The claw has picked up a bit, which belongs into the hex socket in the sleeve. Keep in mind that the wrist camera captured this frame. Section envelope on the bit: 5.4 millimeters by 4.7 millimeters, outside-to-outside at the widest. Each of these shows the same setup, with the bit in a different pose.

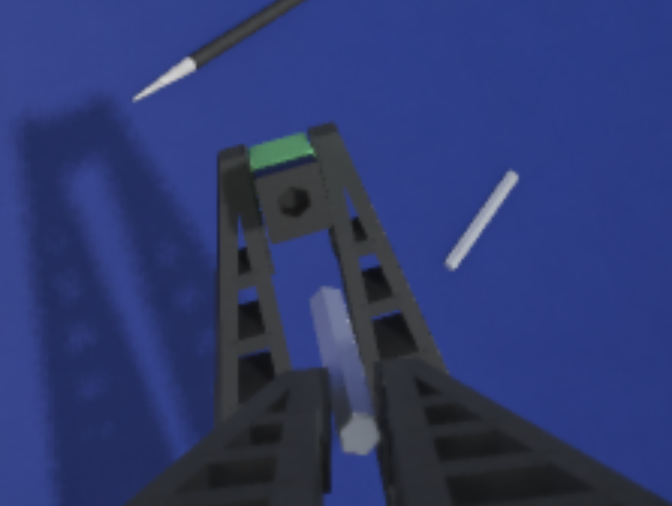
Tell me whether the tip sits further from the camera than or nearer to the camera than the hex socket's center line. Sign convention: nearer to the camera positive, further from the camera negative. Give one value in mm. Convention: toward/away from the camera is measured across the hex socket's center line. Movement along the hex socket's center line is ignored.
-2.0
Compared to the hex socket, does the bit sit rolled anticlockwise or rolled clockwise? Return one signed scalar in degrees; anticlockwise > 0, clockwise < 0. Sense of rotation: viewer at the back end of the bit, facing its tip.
4
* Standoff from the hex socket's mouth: 50.5 mm

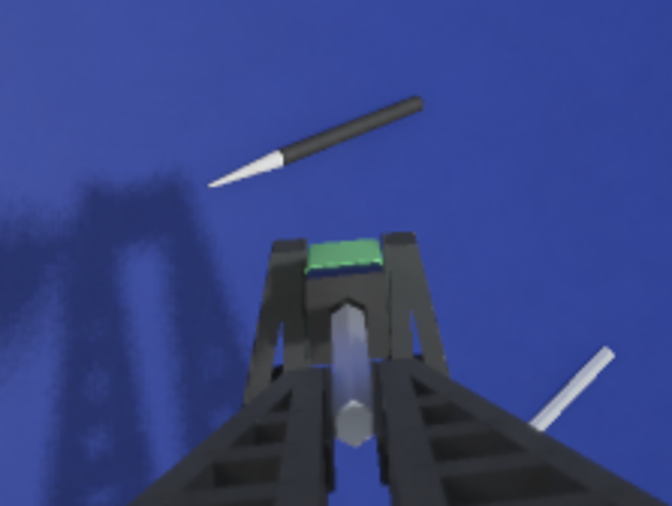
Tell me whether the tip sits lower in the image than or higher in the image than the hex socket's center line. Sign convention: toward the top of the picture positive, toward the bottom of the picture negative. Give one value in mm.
0.0
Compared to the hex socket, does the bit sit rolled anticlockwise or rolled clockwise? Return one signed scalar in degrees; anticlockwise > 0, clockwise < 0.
0
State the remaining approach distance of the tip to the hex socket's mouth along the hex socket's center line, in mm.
Hard to tell when looking along the axis: probably 0 to 20 mm. A look from the side would help.

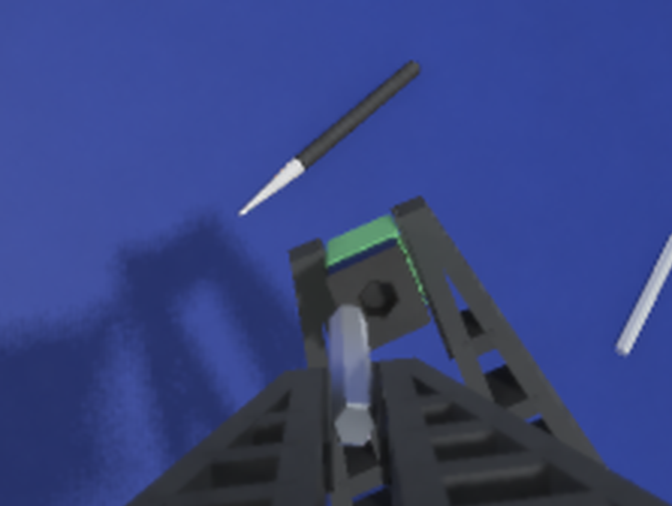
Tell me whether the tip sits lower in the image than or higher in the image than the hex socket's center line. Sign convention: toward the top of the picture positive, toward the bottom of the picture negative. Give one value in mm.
-2.9
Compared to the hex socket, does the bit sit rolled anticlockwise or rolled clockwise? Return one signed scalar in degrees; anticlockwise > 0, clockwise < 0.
-2
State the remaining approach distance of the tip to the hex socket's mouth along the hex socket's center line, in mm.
Hard to tell when looking along the axis: probably 0 to 18 mm. A look from the side would help.
